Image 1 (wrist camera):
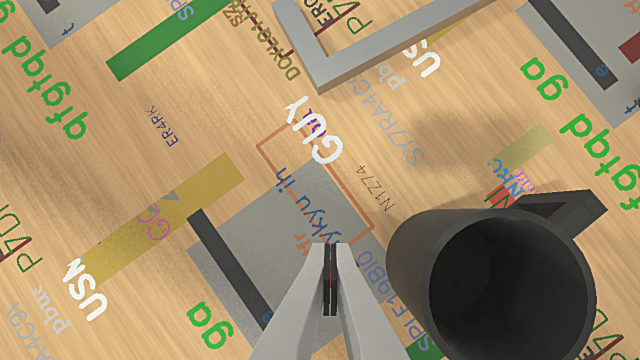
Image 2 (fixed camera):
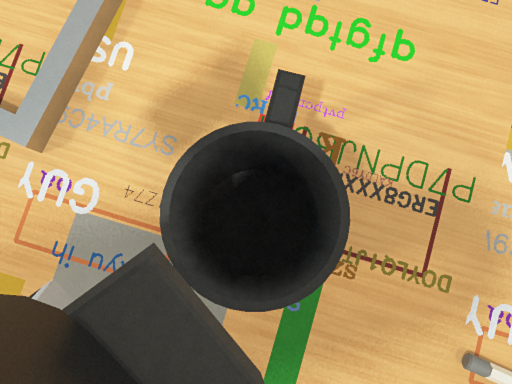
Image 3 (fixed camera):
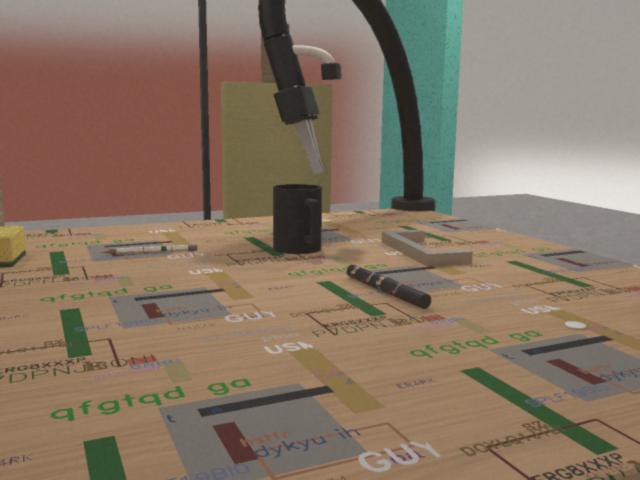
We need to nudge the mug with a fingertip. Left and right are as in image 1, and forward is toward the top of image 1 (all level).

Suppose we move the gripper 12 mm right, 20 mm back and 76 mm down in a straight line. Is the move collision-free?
Yes.
